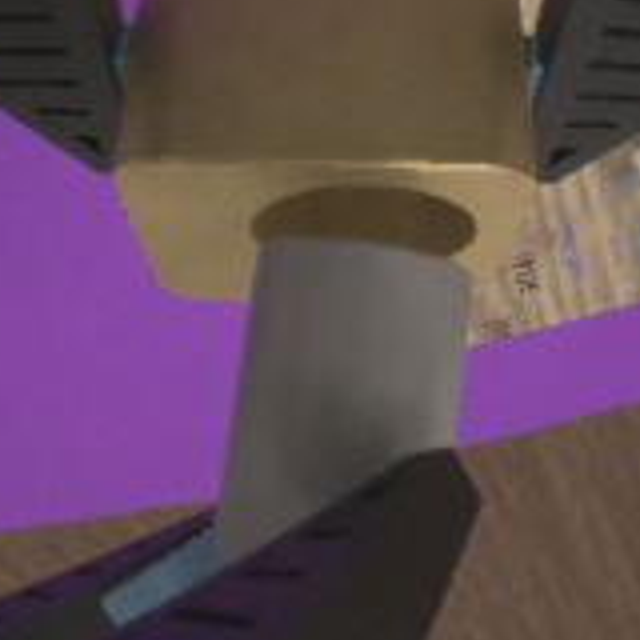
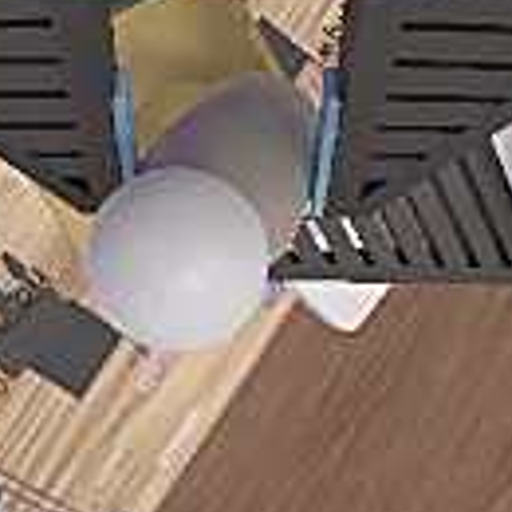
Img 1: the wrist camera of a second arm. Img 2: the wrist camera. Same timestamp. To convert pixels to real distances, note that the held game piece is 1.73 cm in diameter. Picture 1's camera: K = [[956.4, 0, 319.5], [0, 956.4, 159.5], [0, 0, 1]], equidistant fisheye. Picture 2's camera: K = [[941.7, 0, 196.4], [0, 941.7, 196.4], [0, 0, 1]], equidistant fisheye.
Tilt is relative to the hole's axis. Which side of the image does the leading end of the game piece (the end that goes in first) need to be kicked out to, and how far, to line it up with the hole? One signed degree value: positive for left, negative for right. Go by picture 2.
11.6°

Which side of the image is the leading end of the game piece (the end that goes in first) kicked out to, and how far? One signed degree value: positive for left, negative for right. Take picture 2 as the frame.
-11.6°

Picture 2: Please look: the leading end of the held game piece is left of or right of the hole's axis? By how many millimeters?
right, 7 mm

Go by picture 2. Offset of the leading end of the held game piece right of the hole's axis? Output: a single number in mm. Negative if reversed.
7

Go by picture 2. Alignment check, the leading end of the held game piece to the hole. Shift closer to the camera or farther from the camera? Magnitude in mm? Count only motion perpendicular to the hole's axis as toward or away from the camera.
farther, 4 mm
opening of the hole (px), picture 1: [363, 233]
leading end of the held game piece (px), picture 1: [366, 261]
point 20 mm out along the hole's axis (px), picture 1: [361, 454]
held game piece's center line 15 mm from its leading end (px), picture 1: [339, 449]
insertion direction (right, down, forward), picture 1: [0.03, -0.89, 0.45]
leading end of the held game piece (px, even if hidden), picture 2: [257, 139]
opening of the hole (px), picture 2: [198, 158]
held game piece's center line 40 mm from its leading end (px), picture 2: [174, 262]
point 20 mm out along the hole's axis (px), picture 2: [193, 213]
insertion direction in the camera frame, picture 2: [0.03, -0.34, 0.94]
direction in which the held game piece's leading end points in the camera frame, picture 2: [0.23, -0.31, 0.92]
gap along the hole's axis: 6 mm
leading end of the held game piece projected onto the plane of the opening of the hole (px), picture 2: [256, 126]
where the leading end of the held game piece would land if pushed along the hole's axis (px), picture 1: [366, 193]

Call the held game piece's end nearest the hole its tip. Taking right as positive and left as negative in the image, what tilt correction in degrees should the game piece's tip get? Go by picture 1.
-7.2°

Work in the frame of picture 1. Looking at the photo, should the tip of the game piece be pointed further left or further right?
It should be pointed further left.

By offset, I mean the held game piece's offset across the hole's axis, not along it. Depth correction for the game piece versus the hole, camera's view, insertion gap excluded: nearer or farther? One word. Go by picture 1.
farther

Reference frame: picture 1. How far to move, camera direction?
9 mm away from the camera.
